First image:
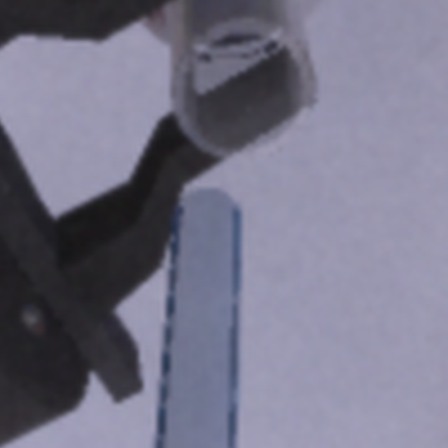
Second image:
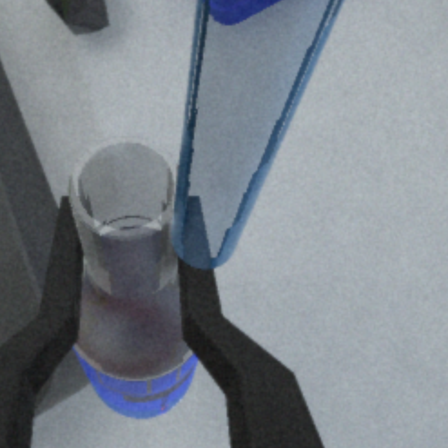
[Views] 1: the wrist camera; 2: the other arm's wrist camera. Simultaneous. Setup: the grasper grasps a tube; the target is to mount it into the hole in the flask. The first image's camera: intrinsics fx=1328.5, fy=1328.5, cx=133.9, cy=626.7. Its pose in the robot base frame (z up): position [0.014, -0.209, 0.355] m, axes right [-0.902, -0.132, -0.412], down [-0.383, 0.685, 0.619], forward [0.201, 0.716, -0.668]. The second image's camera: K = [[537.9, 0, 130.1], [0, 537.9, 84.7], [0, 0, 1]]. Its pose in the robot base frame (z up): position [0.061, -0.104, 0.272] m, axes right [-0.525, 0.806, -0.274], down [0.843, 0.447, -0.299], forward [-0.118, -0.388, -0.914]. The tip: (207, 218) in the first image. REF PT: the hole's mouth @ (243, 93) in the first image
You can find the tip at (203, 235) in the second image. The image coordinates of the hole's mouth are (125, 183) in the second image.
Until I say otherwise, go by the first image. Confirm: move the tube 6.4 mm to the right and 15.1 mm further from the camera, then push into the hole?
No. That move goes the wrong way. Tilt the tube's rear end 4° to the right, pivoting on its tip. Move the tube 6.4 mm to the right and 15.1 mm nearer to the camera. Then guide it straight in.
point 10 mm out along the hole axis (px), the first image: (247, 128)
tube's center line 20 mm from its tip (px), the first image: (203, 302)
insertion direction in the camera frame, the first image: [0.01, -0.72, 0.69]
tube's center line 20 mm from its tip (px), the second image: (218, 179)
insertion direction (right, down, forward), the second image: [0.03, 0.62, 0.79]
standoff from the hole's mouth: 4.8 mm
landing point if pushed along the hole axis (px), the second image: (201, 248)
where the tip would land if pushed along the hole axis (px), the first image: (206, 201)

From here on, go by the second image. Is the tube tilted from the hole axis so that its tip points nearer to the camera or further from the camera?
further

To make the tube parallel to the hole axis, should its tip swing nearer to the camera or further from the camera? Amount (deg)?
nearer, 4°

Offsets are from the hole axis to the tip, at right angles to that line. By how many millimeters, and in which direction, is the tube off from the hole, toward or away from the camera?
10.6 mm toward the camera
